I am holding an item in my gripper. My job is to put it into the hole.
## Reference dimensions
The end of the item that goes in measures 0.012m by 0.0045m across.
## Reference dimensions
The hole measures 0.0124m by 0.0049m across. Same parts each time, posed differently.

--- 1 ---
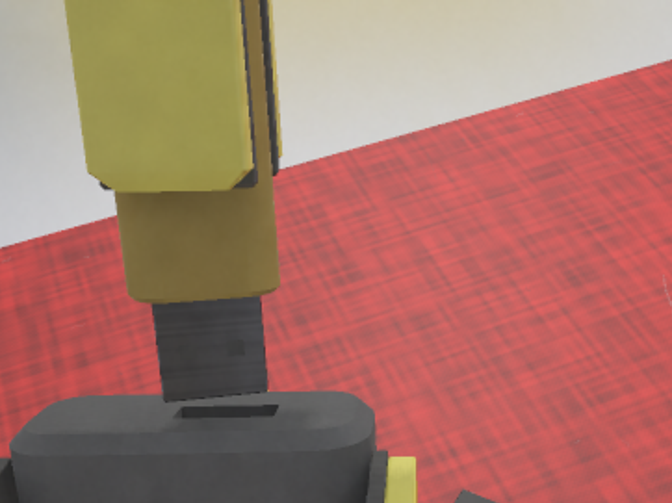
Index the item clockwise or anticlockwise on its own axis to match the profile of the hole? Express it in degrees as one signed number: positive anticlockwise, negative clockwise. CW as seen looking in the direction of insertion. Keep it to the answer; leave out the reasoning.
-16
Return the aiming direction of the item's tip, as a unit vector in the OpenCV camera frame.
[0.02, 0.94, 0.35]
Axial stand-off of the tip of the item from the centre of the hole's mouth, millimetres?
3.9 mm

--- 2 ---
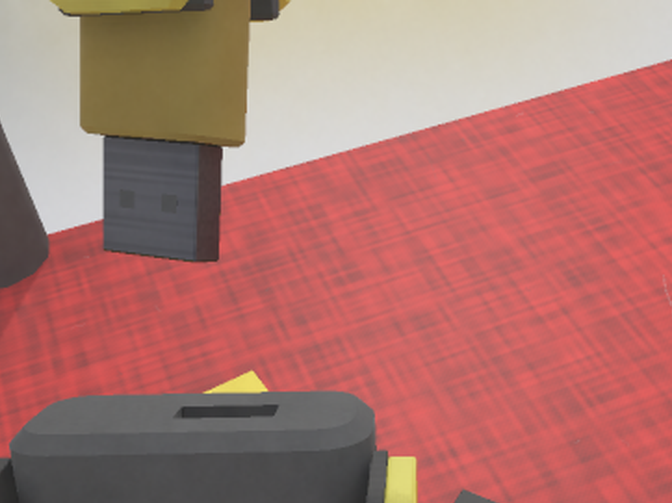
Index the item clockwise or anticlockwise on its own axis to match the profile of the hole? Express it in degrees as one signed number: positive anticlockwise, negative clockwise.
+23
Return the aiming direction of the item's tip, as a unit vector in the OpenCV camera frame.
[-0.09, 0.97, 0.24]
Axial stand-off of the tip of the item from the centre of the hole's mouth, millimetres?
20.7 mm

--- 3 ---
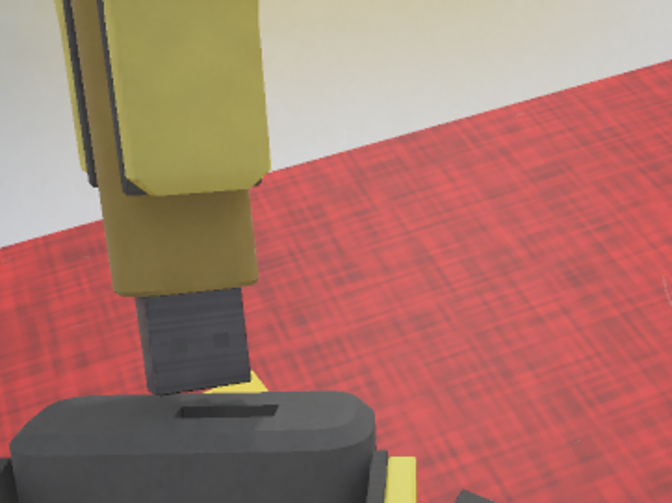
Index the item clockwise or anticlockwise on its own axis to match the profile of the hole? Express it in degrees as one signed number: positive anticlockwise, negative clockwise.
-32
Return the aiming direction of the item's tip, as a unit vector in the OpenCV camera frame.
[0.07, 0.97, 0.23]
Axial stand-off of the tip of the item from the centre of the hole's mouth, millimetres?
2.8 mm

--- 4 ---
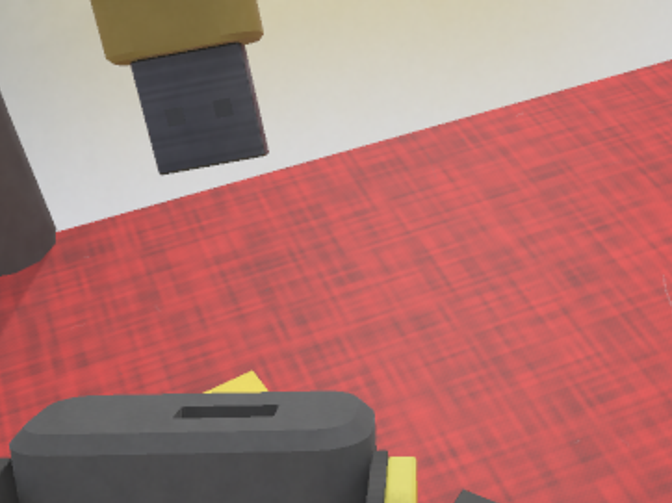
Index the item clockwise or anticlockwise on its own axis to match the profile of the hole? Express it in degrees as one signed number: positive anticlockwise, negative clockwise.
-3
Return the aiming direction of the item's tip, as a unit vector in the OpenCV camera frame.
[0.17, 0.93, 0.33]
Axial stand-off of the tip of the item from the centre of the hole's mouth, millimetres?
29.5 mm

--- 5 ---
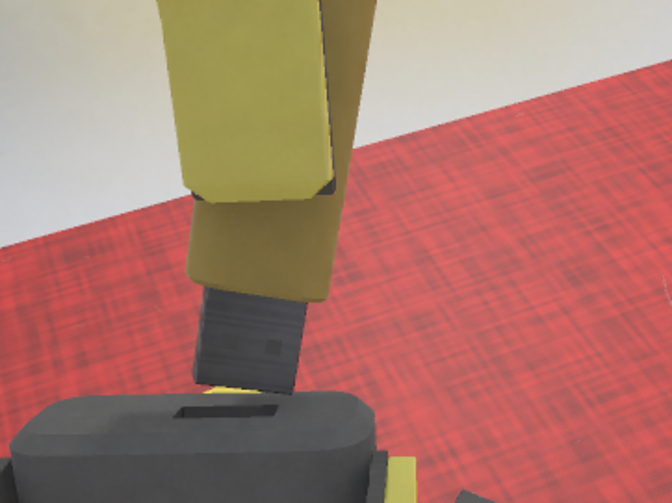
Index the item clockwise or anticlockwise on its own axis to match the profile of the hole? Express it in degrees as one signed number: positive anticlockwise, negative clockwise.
-18
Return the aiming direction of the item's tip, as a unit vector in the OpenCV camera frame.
[-0.19, 0.95, 0.24]
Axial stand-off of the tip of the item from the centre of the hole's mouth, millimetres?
3.1 mm

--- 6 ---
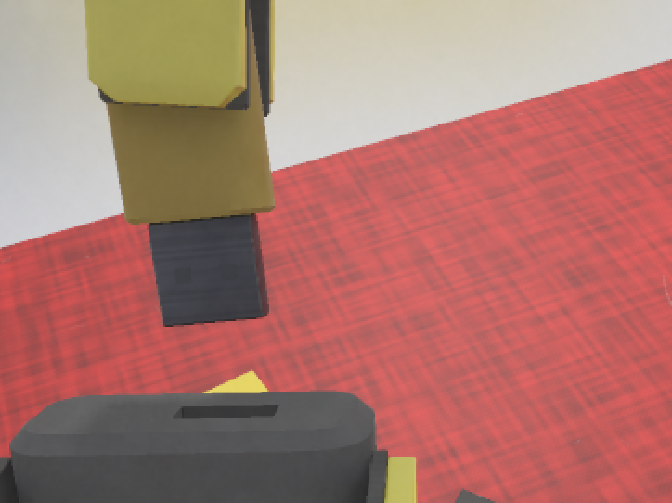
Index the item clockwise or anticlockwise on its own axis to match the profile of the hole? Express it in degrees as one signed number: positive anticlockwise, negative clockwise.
0
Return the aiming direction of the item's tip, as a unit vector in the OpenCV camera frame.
[0.09, 0.97, 0.25]
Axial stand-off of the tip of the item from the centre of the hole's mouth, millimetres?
11.4 mm

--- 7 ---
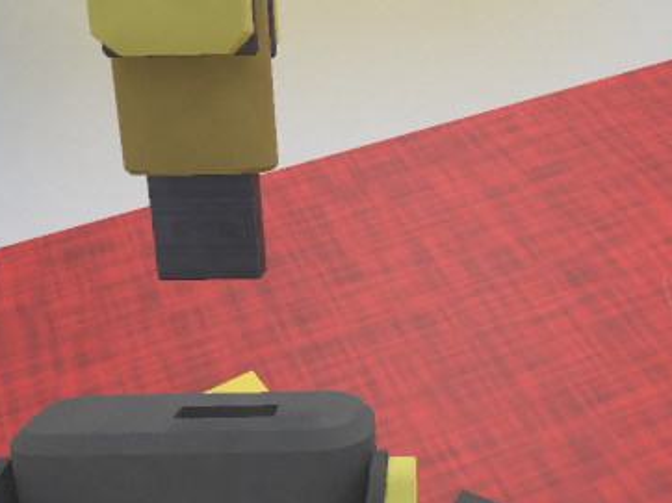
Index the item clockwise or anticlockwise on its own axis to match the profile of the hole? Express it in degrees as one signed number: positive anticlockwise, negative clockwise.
0
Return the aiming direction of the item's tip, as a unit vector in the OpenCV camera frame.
[0.02, 0.94, 0.34]
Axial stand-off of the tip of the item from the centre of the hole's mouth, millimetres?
16.7 mm

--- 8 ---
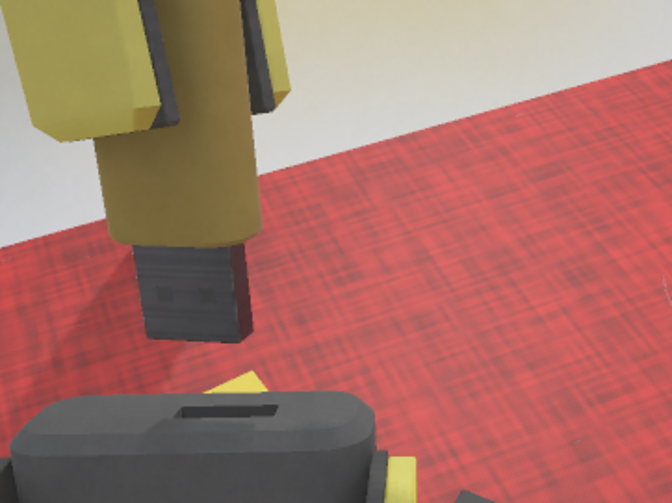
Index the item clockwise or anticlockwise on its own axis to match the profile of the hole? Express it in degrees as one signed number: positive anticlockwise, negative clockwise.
+13
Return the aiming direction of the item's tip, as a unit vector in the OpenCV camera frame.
[0.02, 0.90, 0.43]
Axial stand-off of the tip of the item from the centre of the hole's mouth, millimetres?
9.8 mm
